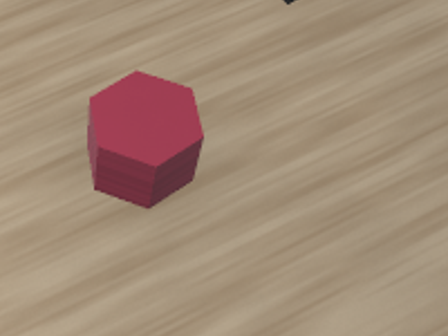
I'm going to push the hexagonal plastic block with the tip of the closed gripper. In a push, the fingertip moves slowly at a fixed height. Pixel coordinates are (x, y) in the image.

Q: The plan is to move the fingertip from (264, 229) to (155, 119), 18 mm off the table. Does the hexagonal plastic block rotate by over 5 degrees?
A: Yes.
